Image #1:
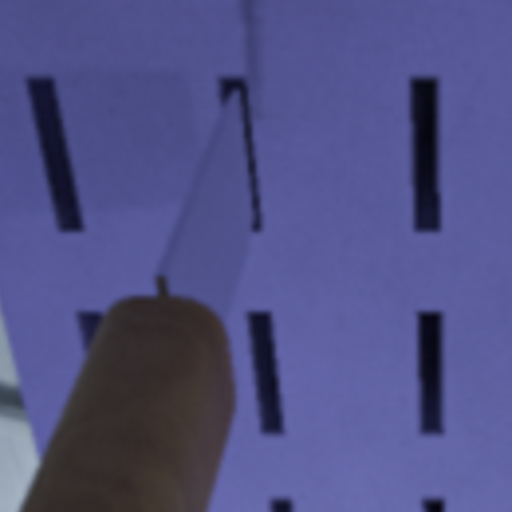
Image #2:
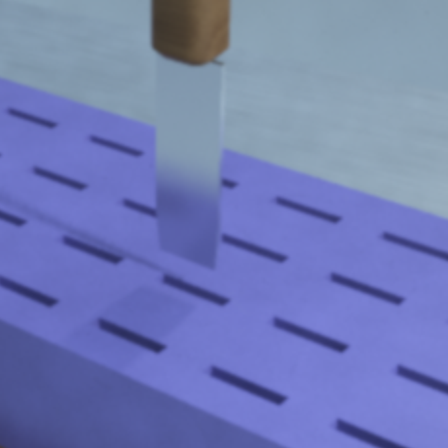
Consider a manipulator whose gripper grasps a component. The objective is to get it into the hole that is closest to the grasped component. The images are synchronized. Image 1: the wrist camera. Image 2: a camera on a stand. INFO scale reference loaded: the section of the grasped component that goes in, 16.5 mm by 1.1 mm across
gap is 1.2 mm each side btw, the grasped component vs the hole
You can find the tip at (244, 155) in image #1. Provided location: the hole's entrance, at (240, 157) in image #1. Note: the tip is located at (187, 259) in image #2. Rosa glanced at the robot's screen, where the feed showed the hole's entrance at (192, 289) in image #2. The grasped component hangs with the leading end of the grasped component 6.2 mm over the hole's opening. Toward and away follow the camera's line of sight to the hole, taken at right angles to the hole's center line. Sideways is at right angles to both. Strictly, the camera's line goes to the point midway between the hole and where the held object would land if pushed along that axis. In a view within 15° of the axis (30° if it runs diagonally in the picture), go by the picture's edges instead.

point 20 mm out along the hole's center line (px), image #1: (221, 225)
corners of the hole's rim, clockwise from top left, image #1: (217, 77), (246, 77), (262, 231), (236, 231)
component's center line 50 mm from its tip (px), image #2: (190, 49)
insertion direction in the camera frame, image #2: [0.04, 0.82, 0.57]
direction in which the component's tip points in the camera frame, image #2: [0.06, 0.80, 0.60]
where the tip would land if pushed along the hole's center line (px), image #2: (186, 283)
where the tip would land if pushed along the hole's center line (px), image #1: (250, 136)

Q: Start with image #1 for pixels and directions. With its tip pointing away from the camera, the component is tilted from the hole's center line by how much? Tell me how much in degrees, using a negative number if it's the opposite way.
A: -1

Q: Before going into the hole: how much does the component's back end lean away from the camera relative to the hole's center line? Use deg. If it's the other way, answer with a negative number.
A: 1

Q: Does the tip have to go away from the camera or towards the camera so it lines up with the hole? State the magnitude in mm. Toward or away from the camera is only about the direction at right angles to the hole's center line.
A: away, 2.9 mm

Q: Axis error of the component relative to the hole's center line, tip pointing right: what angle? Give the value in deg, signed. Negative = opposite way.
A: 1

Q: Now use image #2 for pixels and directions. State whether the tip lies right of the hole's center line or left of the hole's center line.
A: left

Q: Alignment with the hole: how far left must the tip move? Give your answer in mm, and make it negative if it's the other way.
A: -1.2

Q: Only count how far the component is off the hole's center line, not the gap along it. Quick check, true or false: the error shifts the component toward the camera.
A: False

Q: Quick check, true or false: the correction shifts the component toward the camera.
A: True
